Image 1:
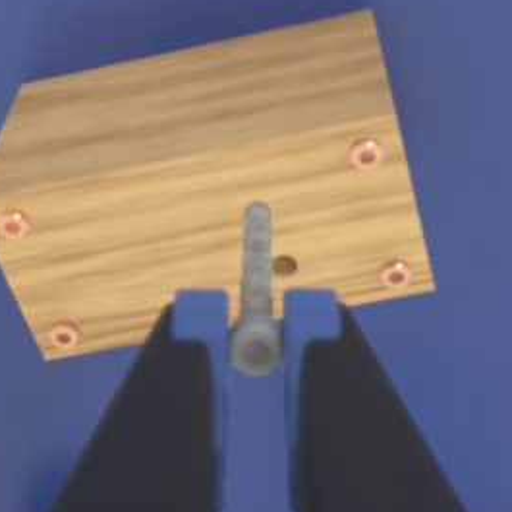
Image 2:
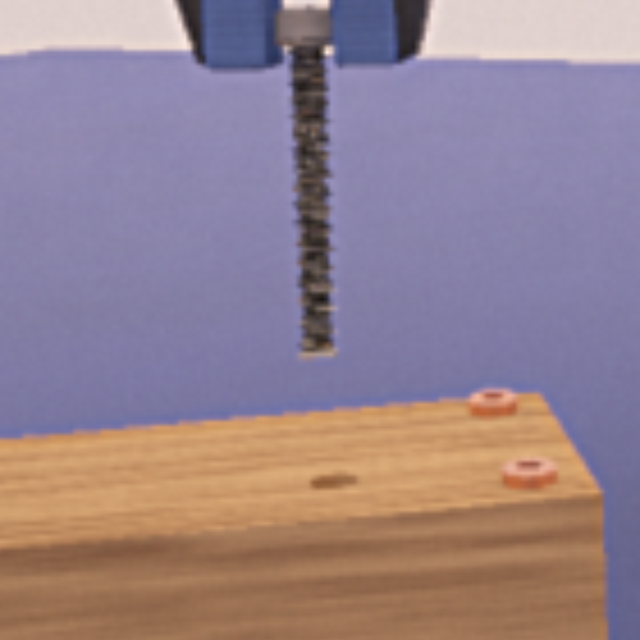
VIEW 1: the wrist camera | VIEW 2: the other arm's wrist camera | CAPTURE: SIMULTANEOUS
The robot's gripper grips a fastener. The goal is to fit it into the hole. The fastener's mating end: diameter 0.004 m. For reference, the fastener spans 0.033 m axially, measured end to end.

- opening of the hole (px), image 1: [283, 266]
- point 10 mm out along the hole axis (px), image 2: [324, 373]
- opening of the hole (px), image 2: [333, 481]
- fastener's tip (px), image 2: [318, 357]
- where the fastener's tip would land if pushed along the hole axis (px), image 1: [257, 180]
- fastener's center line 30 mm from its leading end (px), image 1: [256, 338]
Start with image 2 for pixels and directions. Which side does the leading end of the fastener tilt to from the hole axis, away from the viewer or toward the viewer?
toward
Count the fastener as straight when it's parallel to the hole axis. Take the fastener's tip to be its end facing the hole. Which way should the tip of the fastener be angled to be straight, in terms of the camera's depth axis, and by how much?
Away from the camera, 13°
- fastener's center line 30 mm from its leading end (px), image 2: [307, 39]
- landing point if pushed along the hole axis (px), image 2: [324, 429]
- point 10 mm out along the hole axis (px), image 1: [284, 314]
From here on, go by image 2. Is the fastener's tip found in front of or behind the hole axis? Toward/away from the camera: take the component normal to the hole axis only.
behind
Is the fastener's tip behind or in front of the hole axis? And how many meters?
behind, 0.017 m
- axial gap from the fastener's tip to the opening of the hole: 0.007 m
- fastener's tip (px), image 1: [257, 212]
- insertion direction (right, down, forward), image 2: [0.06, 0.93, 0.35]
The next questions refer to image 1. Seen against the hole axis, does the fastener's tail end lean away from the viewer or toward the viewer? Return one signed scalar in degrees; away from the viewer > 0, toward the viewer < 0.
-13
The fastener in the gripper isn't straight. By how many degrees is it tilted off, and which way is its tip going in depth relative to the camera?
13°, tip away from the camera
